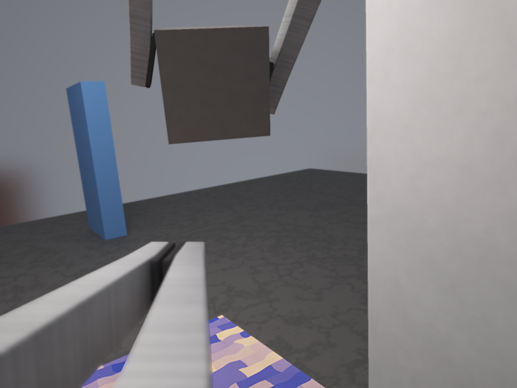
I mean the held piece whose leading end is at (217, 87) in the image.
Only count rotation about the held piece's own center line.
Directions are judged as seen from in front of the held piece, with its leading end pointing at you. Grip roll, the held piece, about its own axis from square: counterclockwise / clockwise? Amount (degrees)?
counterclockwise, 16°
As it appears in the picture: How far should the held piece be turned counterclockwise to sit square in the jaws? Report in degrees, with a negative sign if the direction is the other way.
-16
